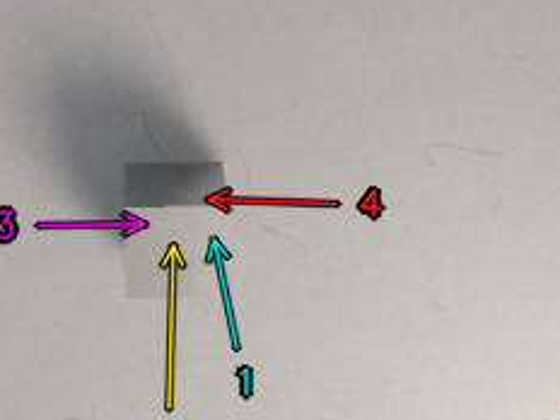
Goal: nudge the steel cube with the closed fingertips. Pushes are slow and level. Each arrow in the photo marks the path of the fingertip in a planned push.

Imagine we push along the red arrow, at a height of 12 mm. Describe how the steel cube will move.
It slides, and turns counterclockwise by about 25° (seen from above).
